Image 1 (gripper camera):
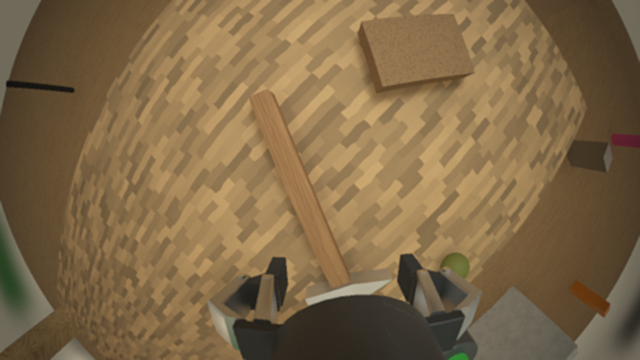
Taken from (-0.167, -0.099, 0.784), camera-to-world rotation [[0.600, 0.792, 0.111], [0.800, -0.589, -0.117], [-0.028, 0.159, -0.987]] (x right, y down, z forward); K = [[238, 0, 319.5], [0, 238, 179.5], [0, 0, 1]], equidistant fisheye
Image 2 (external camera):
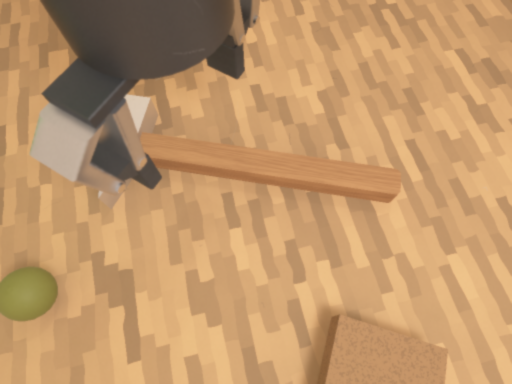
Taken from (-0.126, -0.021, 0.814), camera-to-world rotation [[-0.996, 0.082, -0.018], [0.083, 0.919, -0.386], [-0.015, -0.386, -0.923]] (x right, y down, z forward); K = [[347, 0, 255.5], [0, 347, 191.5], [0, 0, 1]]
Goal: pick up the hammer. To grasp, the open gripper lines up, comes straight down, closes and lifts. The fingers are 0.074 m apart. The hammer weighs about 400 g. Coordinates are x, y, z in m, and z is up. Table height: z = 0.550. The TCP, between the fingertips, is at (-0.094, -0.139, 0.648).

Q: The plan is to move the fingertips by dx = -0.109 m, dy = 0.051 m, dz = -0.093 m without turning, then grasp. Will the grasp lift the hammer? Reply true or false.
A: false

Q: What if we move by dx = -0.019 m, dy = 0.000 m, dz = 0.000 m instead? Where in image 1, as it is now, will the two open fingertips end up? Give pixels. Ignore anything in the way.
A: (268, 250) and (384, 249)

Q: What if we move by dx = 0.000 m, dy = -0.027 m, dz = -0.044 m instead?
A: (271, 260) and (357, 260)

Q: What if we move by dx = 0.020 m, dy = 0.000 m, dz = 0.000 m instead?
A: (305, 291) and (410, 286)

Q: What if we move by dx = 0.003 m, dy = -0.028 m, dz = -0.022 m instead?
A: (266, 276) and (361, 276)
